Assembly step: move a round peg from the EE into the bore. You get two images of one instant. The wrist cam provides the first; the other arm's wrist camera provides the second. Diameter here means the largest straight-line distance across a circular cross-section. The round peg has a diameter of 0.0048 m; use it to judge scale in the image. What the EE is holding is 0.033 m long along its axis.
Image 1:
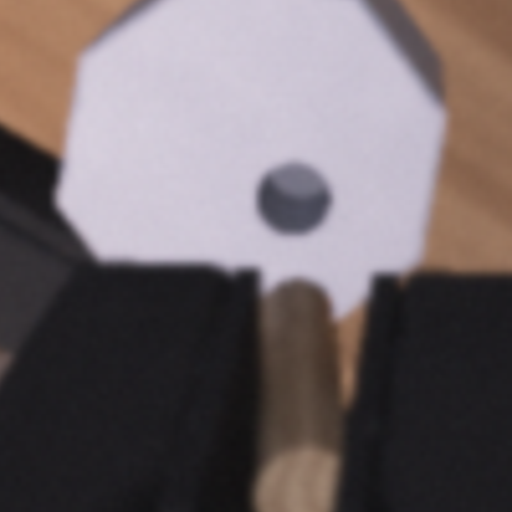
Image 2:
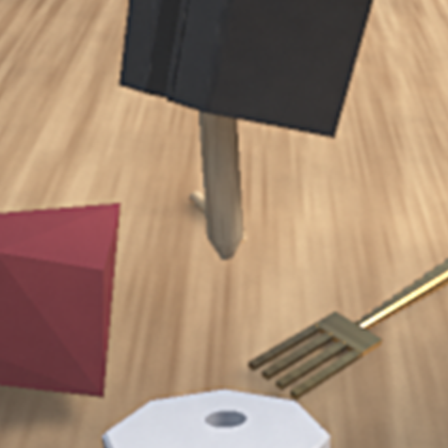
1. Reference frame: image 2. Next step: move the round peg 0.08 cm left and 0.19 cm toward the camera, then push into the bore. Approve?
Not yet. Tilt the round peg's back end 3° toward the camera, pivoting on its leading end. Then make that move, and guide it straight in.
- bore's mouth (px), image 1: (293, 199)
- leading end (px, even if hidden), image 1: (296, 301)
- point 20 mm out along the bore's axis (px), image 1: (276, 271)
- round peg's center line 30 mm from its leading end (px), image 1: (305, 471)
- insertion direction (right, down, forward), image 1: [-0.05, -0.11, 0.99]
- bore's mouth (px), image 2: (225, 419)
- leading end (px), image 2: (226, 258)
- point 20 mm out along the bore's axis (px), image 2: (221, 275)
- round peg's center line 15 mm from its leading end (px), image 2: (219, 138)
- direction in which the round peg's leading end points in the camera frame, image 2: [0.04, 0.96, 0.28]
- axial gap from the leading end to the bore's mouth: 2.16 cm
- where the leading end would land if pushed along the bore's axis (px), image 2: (231, 413)
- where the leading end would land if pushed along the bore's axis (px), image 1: (311, 219)
